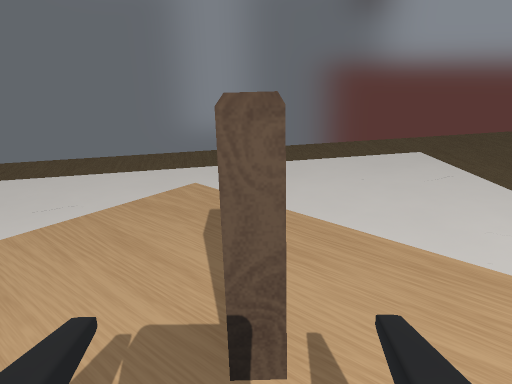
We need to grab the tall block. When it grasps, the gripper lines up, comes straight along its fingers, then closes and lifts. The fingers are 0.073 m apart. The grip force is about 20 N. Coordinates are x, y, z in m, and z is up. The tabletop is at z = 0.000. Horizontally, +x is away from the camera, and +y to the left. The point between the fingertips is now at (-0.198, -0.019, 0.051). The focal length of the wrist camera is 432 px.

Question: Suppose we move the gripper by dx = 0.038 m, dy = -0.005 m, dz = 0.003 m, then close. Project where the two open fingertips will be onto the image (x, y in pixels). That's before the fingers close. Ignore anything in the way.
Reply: (149, 247) and (361, 244)

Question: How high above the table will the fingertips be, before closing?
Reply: 0.055 m

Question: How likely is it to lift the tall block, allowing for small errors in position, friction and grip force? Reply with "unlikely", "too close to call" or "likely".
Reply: too close to call
